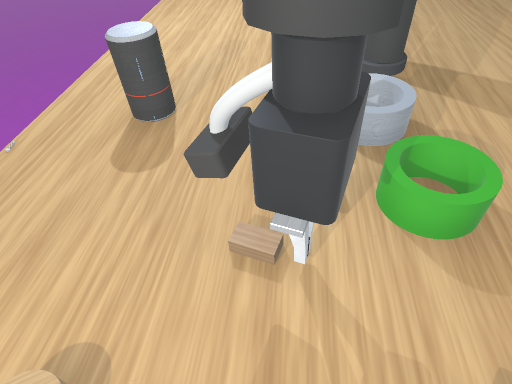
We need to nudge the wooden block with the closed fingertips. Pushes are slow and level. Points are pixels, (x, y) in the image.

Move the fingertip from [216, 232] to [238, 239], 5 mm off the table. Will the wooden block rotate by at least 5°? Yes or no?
No
